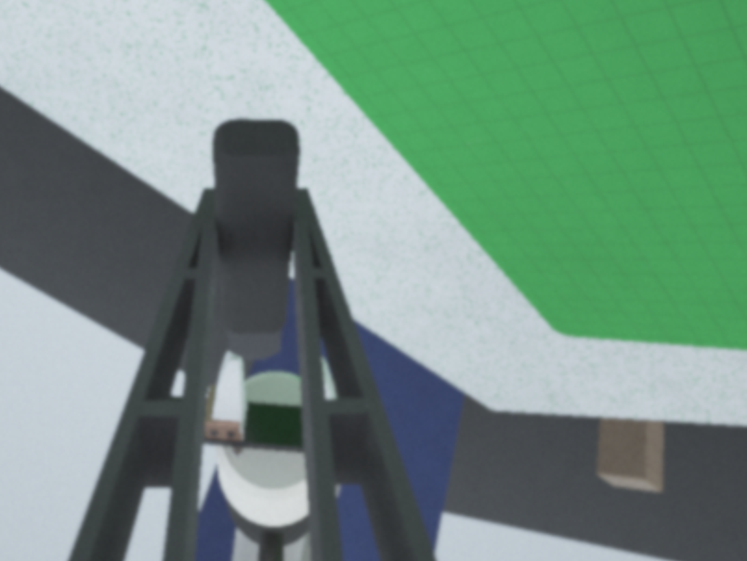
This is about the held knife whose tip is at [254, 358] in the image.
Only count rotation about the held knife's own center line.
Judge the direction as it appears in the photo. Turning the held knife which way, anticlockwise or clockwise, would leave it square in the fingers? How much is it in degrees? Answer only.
0°

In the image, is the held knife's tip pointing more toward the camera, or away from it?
Away
